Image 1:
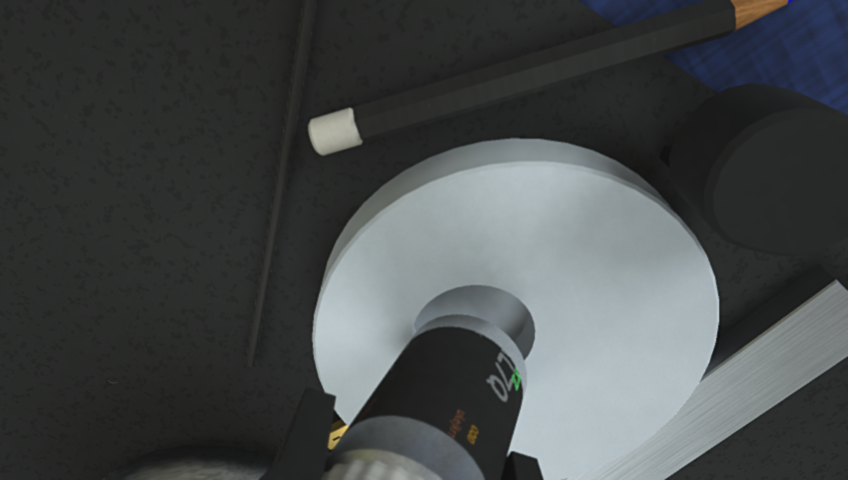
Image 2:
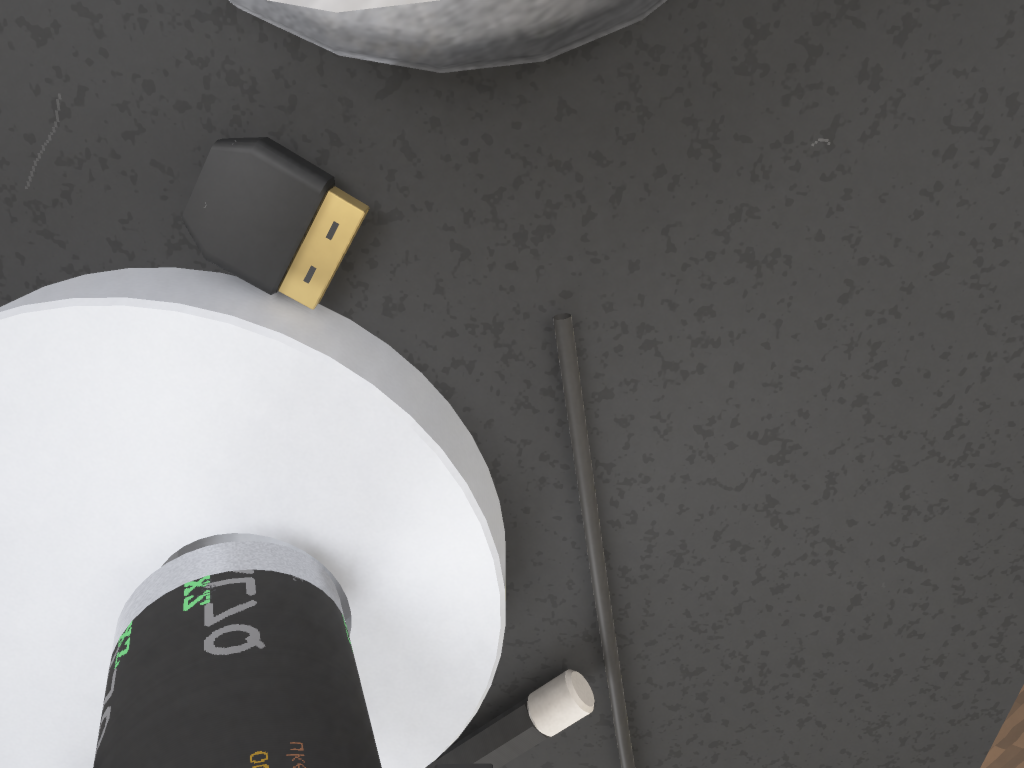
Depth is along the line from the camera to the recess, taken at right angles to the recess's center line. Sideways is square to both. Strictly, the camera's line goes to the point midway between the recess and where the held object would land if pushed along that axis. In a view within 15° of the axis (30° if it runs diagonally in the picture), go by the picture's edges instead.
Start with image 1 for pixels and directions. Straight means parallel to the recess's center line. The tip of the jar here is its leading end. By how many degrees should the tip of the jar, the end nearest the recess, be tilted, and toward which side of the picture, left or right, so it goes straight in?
17° to the left
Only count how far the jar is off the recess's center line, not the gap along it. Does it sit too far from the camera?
Yes.
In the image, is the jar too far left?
Yes
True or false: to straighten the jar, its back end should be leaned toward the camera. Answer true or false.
false
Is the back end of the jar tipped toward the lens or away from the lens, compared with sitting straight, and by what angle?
Toward the lens, 12°
